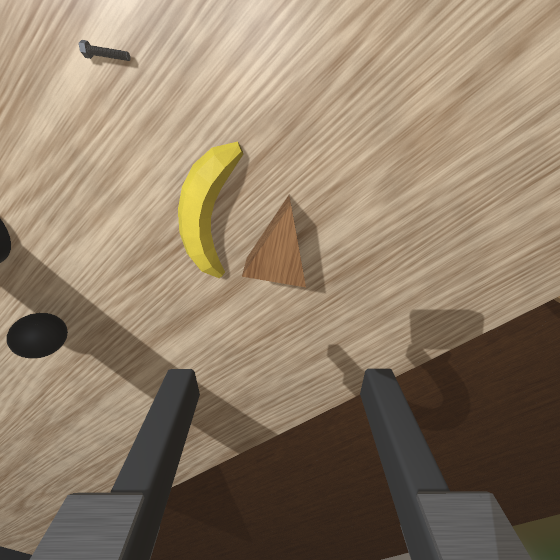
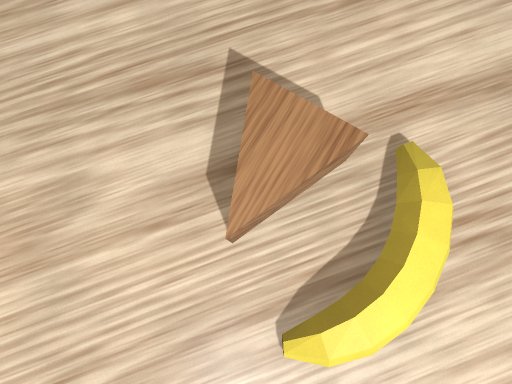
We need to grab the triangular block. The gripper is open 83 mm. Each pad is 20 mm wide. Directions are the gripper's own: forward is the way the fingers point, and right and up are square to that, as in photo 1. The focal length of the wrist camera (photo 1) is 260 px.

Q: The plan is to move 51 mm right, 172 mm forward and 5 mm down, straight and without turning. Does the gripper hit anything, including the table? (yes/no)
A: yes

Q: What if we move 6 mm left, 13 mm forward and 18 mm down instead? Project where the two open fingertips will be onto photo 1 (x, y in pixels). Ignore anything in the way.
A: (198, 384) and (340, 384)

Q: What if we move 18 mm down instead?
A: (203, 404) and (356, 404)
